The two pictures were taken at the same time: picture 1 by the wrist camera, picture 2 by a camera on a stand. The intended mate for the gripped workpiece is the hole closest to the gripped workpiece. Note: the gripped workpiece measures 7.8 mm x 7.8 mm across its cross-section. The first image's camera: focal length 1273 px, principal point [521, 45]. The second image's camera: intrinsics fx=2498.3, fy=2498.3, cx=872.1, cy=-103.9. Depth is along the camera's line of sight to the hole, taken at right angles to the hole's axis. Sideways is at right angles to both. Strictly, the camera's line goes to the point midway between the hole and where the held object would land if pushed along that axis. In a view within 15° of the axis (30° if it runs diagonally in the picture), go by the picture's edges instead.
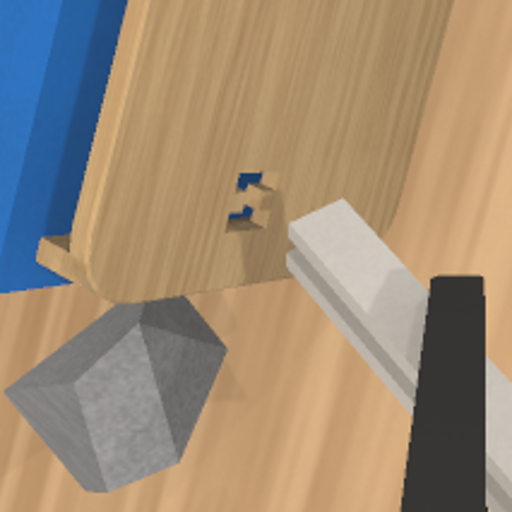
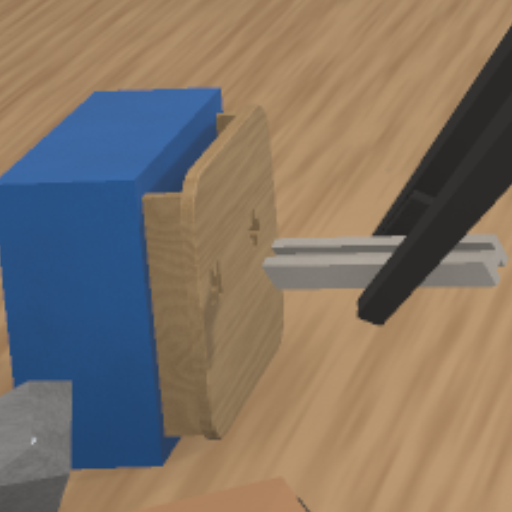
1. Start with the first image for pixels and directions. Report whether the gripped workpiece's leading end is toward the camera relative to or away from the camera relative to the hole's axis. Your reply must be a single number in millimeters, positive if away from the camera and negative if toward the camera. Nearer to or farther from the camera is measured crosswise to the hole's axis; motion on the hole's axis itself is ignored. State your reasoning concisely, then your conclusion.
The first image: leading end at [314, 231], hole at [253, 201]
The second image: leading end at [276, 264], hole at [216, 282]
Let g be the gap along the axis, d the offset away from the first image's camera, and s the offset downward in the first image
s ≈ 0.2 mm
In the first image it looks 8.3 mm out along the axis: 0.79 g + 0.61 d = 8.3
In the second image it looks -3.5 mm across the axis (down is positive): 1.0 d + 0.01 s = -3.5
Solving: g = 13.2 mm, d = -3.5 mm
Answer: -3.5

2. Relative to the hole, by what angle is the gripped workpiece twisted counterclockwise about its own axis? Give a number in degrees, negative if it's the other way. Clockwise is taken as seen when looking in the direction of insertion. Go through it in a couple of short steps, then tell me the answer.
Across its leading end, its midline runs from [287, 244] to [340, 219]
Matched to the hole, that would run from [291, 232] to [336, 231]
So it's rolled about 29° counterclockwise
Answer: 29

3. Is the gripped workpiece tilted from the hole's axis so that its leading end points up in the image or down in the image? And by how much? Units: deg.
20° up
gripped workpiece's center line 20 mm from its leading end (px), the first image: [412, 344]
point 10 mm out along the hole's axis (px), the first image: [310, 228]
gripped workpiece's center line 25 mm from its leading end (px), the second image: [376, 262]
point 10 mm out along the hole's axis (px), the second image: [262, 280]
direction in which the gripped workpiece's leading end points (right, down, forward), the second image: [-0.94, 0.07, 0.34]
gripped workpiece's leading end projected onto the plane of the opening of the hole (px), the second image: [215, 266]
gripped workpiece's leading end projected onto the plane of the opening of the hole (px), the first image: [237, 196]

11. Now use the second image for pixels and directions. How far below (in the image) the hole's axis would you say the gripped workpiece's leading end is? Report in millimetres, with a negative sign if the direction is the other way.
-3.5

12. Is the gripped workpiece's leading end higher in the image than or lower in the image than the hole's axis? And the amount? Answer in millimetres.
3.5 mm higher
